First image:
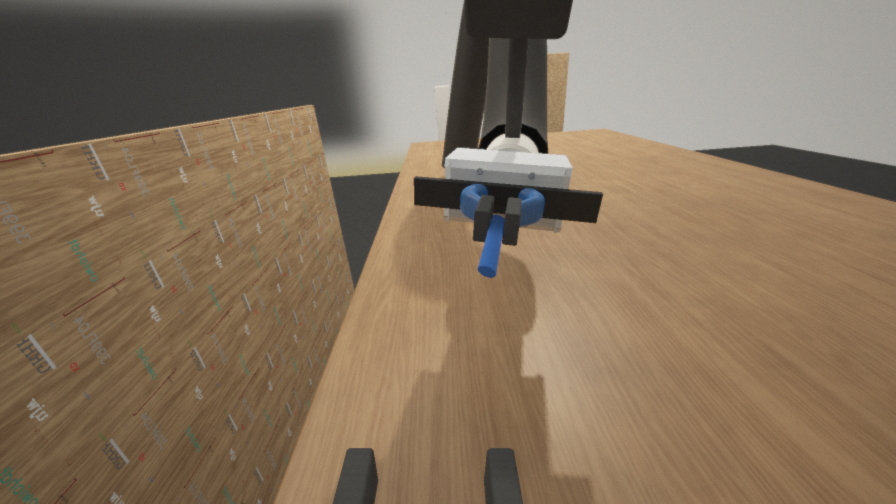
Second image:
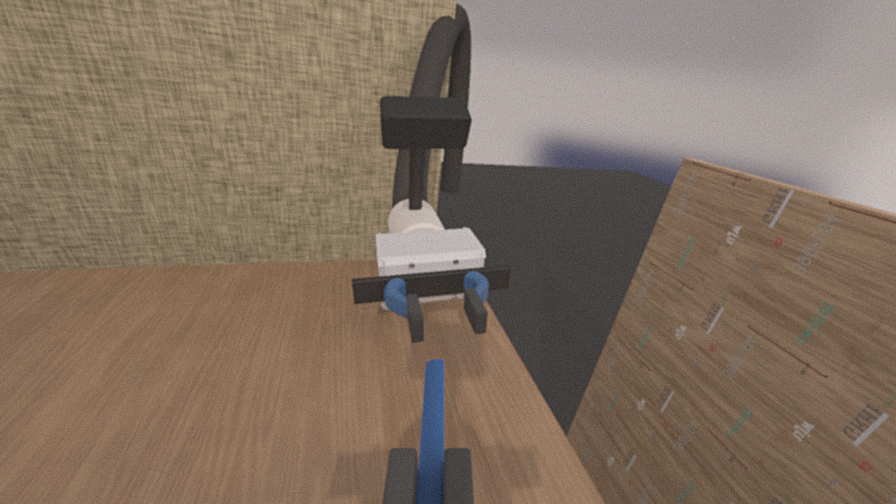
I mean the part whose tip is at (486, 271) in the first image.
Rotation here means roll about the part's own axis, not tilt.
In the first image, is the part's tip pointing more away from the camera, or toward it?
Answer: toward

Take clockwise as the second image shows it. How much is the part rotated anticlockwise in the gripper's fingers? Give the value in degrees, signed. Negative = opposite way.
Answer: +19

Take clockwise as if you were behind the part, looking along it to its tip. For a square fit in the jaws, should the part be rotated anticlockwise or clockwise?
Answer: clockwise

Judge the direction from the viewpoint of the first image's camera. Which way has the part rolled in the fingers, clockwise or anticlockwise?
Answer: clockwise

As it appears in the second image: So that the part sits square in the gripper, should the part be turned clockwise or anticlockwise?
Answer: clockwise
